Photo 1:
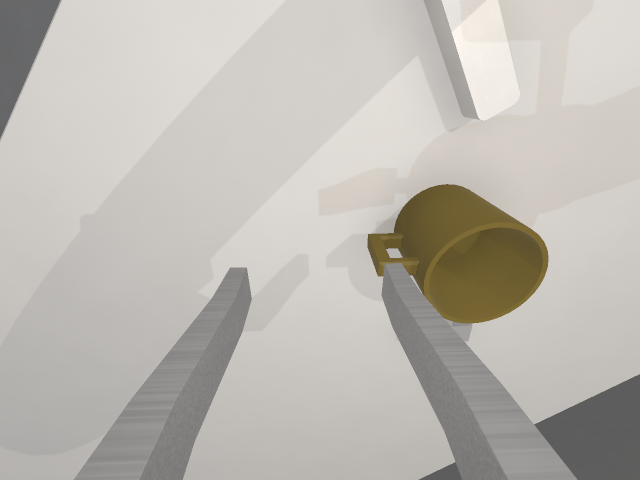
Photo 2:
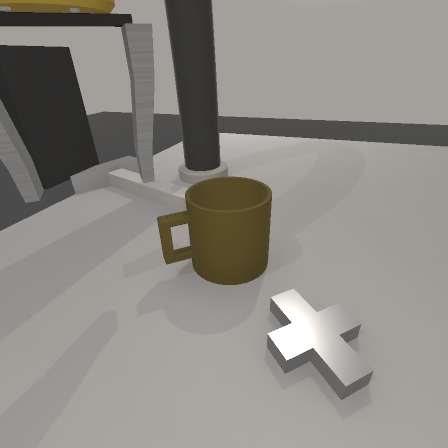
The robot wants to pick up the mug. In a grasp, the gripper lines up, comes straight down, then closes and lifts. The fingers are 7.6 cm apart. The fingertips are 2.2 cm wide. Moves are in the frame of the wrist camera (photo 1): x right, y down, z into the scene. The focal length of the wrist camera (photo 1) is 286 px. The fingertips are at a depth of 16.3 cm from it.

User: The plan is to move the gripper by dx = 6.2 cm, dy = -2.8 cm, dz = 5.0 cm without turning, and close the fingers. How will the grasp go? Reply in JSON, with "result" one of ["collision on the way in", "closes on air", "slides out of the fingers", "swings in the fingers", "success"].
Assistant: {"result": "success"}

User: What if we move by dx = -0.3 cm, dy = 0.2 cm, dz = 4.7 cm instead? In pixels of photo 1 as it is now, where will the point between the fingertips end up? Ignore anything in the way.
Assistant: (312, 274)

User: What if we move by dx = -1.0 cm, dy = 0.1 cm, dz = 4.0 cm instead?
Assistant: (302, 275)

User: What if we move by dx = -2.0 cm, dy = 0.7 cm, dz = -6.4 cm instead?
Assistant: (256, 327)

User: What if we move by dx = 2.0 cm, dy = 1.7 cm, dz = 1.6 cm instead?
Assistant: (349, 305)
